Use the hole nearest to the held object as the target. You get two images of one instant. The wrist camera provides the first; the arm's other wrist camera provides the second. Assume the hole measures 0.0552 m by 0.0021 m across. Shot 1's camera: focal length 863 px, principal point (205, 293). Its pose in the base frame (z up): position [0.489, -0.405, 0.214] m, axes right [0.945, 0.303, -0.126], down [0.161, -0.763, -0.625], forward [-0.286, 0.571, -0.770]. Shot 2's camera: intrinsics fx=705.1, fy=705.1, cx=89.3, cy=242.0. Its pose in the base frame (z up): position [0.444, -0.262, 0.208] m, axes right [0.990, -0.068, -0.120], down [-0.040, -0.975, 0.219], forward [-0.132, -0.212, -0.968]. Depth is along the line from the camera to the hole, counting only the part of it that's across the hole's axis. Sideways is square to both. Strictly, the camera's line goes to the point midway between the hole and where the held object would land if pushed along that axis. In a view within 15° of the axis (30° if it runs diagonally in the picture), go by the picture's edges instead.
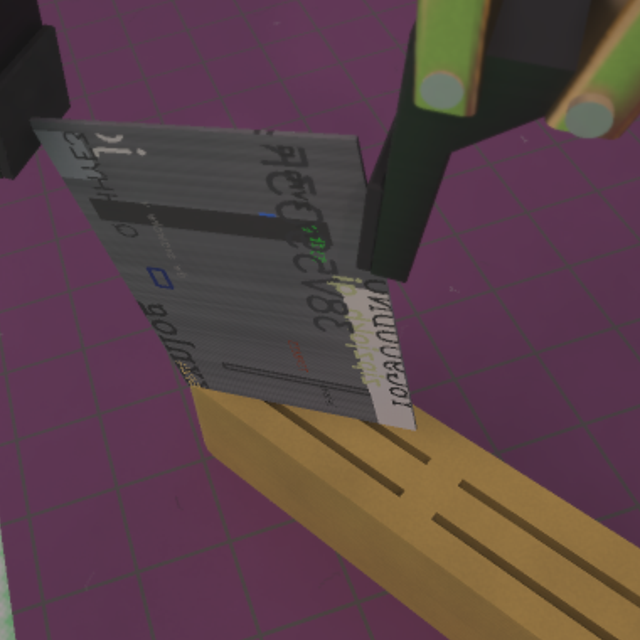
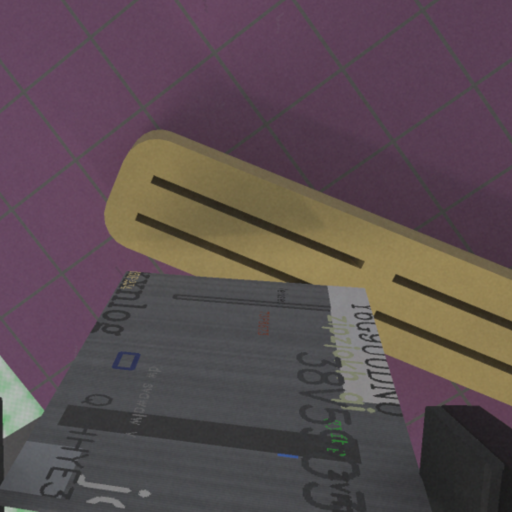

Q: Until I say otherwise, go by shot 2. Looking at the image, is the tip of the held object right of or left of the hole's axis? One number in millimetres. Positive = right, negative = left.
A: -1.5
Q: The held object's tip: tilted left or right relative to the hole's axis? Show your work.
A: Tip at (240, 280)
50 mm back along its center line: (225, 387)
If it were straight, that would be at (267, 364)
The difference has a component of 47.9 px left
At about 6.14 px/mm, that's 47.9 / 6.14 = 7.8 mm
Its rear end leans asin(7.8 / 50) = 9° that way, so its tip points right
Answer: Right
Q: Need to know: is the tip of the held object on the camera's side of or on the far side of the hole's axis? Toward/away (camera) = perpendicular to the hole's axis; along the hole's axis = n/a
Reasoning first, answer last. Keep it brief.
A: Shot 2: tip at (240, 280), hole at (239, 258)
Shot 1: tip at (295, 405), hole at (303, 424)
Let g be the gap along the axis, d the offset away from shot 2's camera, and s the offset to the right in shot 2
s ≈ -1.5 mm
In shot 2 it looks 4.9 mm out along the axis: 0.26 g + 0.97 d + 0.02 s = 4.9
In shot 1 it looks 4.3 mm out along the axis: 0.5 g - 0.86 d - 0.02 s = 4.3
Solving: g = 11.8 mm, d = 1.9 mm
Answer: Far side
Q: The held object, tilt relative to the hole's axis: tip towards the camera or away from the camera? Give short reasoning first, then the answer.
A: Tip at (240, 280)
50 mm back along its center line: (225, 387)
If it were straight, that would be at (267, 364)
The difference has a component of 12.4 px away from the camera
At about 5.73 px/mm, that's 12.4 / 5.73 = 2.2 mm
Its rear end leans asin(2.2 / 50) = 3° that way, so its tip points towards the camera
Answer: Towards
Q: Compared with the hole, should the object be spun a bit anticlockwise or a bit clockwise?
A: clockwise
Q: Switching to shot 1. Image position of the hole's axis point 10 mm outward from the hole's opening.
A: (302, 402)
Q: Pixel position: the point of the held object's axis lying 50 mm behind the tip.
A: (239, 272)
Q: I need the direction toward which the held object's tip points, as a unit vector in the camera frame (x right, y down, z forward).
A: [0.28, 0.57, 0.77]
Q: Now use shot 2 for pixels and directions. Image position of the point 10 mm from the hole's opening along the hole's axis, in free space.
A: (243, 269)
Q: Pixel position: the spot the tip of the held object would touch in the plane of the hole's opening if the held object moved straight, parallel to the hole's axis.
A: (236, 267)
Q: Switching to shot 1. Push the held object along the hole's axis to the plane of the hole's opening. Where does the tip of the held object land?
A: (297, 432)
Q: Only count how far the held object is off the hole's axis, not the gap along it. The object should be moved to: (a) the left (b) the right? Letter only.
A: b
